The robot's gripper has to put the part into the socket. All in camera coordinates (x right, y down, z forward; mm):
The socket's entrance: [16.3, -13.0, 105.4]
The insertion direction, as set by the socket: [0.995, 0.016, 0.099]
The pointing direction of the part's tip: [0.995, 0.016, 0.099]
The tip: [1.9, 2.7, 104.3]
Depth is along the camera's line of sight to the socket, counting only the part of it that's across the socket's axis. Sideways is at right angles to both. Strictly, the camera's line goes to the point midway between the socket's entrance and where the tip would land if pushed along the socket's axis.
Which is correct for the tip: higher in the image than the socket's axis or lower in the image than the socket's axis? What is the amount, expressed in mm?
15.9 mm lower
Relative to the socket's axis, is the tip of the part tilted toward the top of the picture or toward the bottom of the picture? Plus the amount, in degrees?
0 degrees
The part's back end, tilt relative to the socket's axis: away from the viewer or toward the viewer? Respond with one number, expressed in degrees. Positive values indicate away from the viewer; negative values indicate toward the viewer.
0
